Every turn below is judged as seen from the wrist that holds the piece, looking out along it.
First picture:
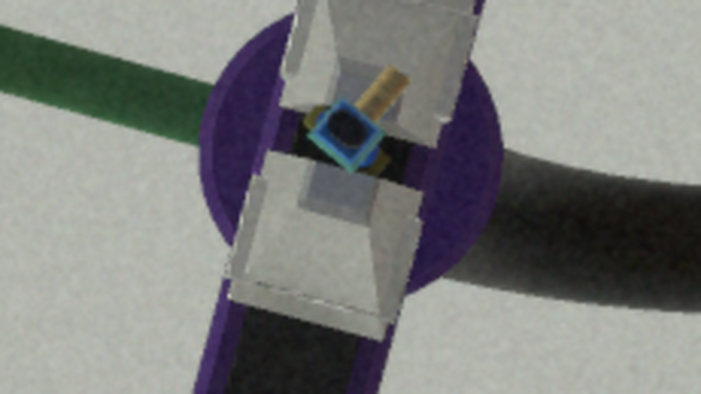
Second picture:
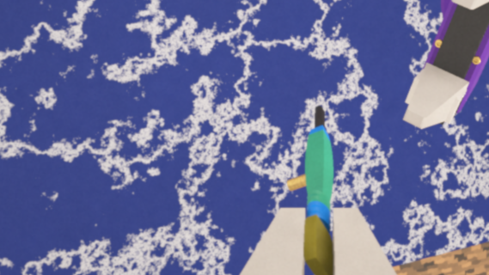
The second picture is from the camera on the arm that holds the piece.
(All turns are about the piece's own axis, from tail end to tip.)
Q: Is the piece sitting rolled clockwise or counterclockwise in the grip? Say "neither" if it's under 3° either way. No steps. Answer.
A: Counterclockwise
